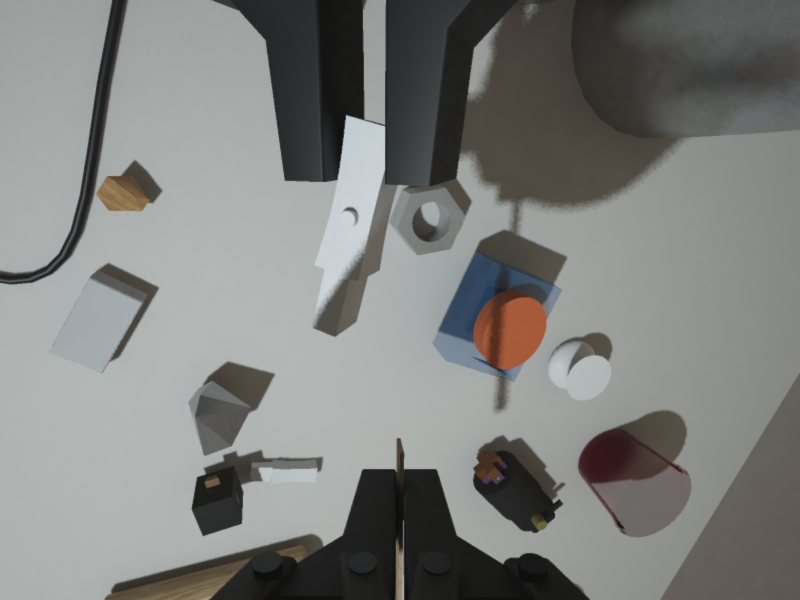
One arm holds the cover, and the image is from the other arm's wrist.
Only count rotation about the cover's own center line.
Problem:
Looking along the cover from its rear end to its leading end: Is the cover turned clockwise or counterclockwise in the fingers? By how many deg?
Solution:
0°
